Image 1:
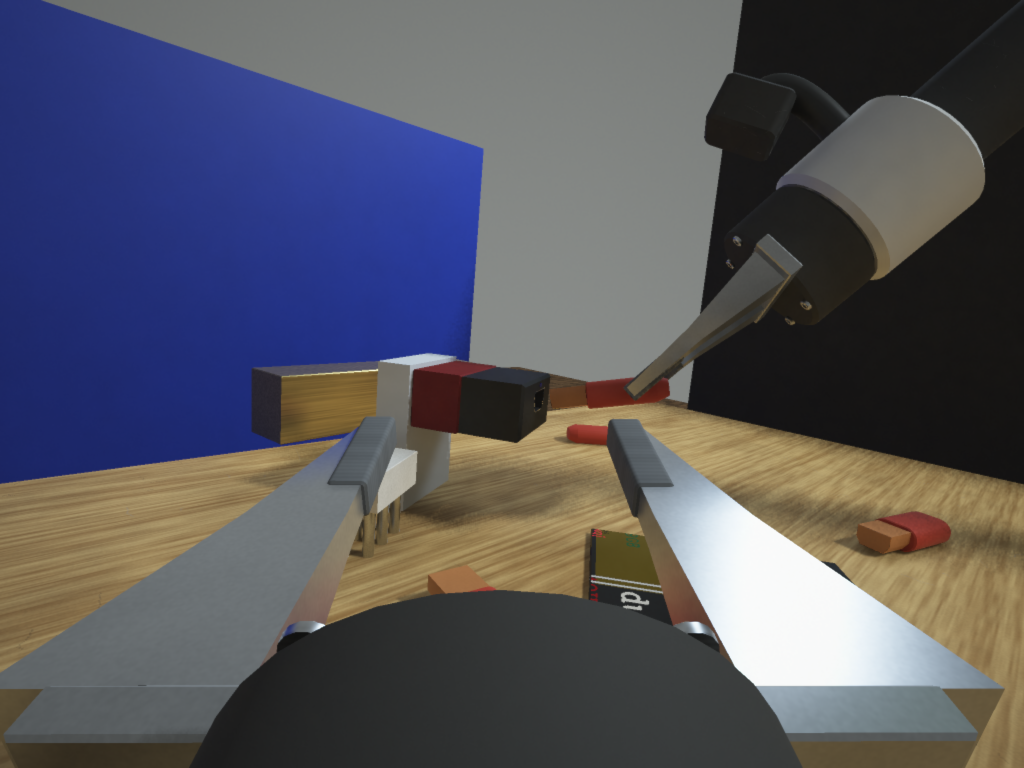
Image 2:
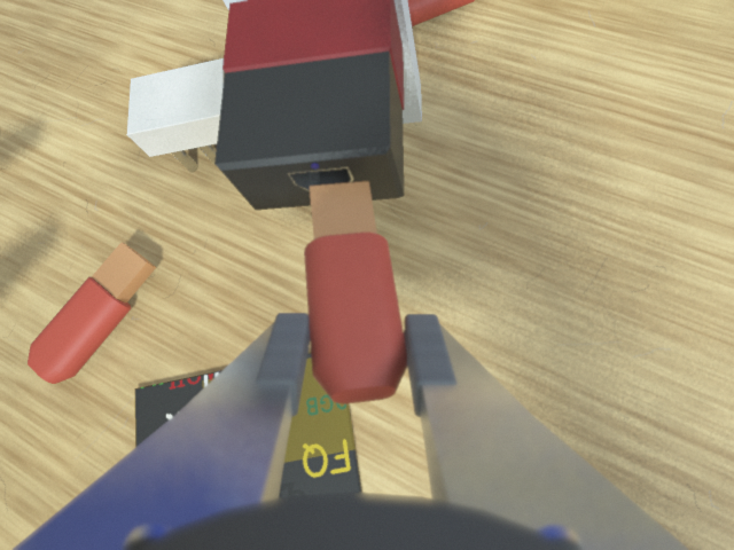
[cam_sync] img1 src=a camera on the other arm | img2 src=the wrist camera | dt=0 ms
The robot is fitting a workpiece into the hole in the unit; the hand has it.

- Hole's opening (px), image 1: [538, 400]
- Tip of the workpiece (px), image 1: [551, 399]
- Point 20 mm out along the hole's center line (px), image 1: [578, 405]
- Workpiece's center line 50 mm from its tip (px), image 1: [653, 389]
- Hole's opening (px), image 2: [322, 179]
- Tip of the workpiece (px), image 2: [339, 195]
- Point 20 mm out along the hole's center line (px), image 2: [320, 247]
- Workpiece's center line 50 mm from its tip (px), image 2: [360, 366]
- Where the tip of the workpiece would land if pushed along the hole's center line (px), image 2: [340, 177]
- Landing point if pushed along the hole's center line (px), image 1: [541, 398]
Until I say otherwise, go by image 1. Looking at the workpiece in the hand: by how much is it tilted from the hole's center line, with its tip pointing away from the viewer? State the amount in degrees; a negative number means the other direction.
-7
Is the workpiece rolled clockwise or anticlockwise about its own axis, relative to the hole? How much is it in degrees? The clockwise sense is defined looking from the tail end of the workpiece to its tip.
Clockwise, 12°
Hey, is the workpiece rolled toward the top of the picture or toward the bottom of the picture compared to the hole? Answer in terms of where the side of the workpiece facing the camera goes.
Up
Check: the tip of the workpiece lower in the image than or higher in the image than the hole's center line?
Higher
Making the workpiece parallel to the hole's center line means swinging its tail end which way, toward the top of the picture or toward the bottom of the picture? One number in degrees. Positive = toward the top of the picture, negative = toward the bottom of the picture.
-14
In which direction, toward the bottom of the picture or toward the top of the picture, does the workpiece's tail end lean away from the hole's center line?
Up
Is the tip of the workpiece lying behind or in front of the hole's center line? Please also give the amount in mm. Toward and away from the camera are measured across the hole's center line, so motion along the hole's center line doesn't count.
Behind, 4.8 mm
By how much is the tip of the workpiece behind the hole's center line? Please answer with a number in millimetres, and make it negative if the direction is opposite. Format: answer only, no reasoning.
4.8
